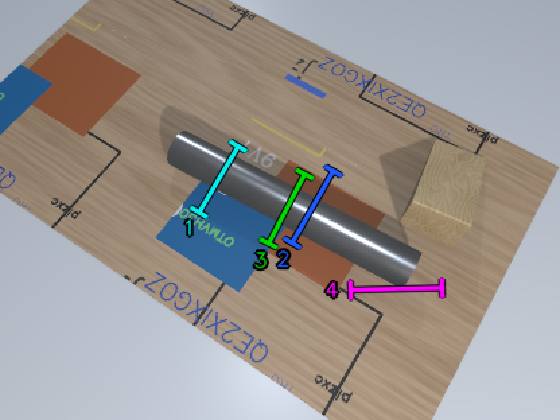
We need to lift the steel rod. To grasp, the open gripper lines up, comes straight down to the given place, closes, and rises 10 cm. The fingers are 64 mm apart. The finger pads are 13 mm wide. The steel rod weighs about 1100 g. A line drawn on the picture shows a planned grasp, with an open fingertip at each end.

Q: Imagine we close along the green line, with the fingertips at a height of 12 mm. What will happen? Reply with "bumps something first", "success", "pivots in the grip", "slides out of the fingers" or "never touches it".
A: success
